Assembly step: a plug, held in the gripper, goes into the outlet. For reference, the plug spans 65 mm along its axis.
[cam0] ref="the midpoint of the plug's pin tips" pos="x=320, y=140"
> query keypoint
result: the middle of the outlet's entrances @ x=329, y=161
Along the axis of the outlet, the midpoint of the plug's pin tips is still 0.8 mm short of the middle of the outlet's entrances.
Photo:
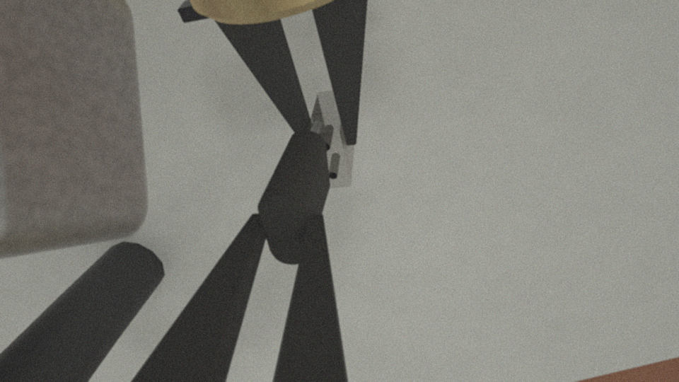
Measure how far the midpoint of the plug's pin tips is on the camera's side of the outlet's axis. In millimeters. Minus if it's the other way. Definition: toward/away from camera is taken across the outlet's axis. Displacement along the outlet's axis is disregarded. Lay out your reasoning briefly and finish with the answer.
Tip at x=320, y=140, outlet at x=329, y=161
Gap along the axis ≈ 0.8 mm
Pushed straight in, it lands at x=320, y=139
Its miss has a component of 20.4 px toward the camera
Scale that way ≈ 1.58 px/mm
Offset = 20.4 / 1.58 = 12.9 mm
=> 12.9

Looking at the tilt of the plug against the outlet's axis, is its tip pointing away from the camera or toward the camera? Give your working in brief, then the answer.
If it were straight, the plug would be seen about 34° from end-on
It's seen about 36° from end-on
Its rear end leans 36 - 34 = 2° away from the camera, so its tip points toward the camera
=> toward

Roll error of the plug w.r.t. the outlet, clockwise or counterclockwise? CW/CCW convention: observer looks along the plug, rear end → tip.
clockwise

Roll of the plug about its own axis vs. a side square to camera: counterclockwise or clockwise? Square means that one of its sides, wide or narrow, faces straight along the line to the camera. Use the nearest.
counterclockwise

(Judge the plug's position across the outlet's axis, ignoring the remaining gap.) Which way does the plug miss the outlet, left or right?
left

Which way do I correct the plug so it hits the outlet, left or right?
right

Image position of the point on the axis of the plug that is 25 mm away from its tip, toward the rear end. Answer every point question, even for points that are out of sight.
x=308, y=170

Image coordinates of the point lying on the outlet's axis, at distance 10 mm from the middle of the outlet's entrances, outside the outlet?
x=327, y=173

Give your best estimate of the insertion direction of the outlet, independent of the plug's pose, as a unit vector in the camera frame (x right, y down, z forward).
[0.09, -0.65, 0.75]

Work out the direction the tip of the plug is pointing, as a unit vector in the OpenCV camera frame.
[0.18, -0.66, 0.73]
